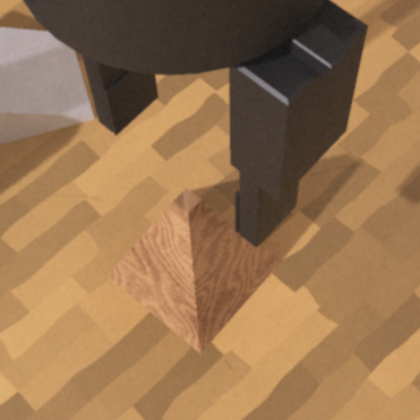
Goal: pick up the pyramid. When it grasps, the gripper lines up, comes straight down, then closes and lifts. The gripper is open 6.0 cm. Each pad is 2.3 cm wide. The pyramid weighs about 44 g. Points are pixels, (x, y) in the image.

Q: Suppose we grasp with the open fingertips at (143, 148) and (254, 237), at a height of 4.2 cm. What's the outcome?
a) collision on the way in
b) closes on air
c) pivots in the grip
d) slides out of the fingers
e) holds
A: e
